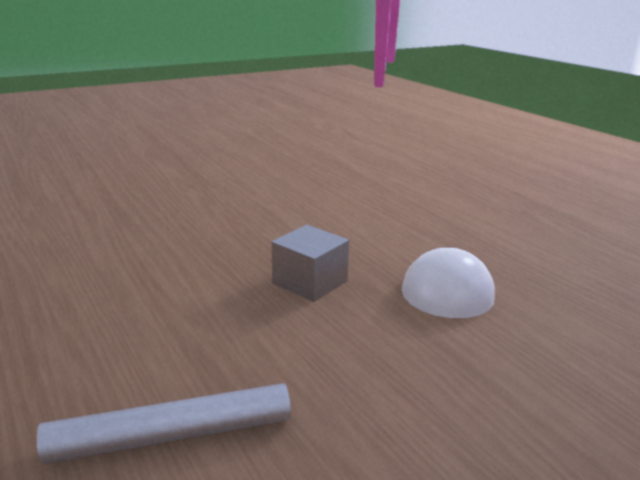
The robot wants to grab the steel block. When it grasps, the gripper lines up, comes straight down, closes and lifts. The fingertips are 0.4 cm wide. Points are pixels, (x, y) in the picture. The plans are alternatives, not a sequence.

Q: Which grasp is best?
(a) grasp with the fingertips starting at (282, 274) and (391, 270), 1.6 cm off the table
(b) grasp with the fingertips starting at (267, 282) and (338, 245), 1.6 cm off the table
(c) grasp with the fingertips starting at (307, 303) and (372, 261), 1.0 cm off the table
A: (b)
